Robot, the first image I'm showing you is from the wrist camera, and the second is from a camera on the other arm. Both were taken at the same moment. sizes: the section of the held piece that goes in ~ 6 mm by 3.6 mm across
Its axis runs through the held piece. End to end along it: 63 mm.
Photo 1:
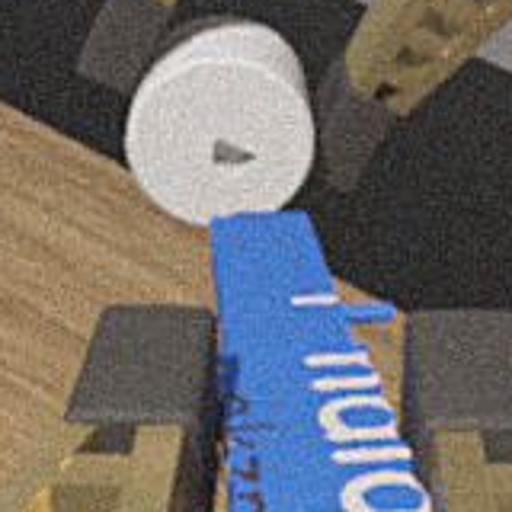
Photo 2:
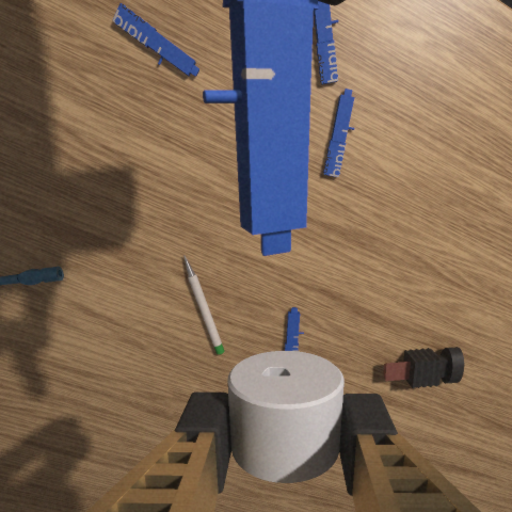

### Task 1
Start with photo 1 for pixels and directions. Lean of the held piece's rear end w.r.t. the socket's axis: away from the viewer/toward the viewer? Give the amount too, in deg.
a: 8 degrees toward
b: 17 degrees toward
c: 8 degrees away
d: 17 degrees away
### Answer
a
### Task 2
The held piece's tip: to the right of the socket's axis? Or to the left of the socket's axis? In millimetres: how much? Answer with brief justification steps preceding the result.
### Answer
Tip at [254, 224], socket at [231, 159]
Gap along the axis ≈ 29.2 mm
Pushed straight in, it lands at [250, 127]
Its miss has a component of 20.3 px to the right
Scale that way ≈ 7.02 px/mm
Offset = 20.3 / 7.02 = 2.9 mm
So: 2.9 mm right
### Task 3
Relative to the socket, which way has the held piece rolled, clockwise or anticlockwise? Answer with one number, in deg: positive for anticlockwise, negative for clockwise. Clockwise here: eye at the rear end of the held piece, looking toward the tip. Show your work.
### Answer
Across its tip, its midline runs from [229, 225] to [279, 223]
Matched to the socket, that would run from [232, 215] to [277, 234]
So it's rolled about 27° anticlockwise
So: 27
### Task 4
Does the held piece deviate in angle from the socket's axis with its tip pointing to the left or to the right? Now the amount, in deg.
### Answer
4 degrees left
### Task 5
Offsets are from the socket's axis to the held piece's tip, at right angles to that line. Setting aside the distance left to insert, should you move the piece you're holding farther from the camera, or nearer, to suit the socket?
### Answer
Farther
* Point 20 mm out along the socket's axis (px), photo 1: [231, 225]
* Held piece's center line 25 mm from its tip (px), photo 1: [276, 314]
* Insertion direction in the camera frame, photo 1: [-0.05, -0.37, 0.93]
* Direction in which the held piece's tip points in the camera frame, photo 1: [-0.12, -0.24, 0.96]
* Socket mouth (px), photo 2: [276, 371]
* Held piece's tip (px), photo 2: [273, 251]
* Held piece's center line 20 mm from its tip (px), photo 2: [272, 137]
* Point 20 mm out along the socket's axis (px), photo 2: [276, 289]
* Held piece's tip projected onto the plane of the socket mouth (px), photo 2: [274, 383]
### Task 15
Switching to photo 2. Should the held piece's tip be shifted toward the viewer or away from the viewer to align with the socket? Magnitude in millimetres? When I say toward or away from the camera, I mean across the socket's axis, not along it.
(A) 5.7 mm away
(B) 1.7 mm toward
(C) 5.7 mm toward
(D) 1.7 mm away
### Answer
A
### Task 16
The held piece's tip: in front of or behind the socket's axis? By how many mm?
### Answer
5.7 mm in front
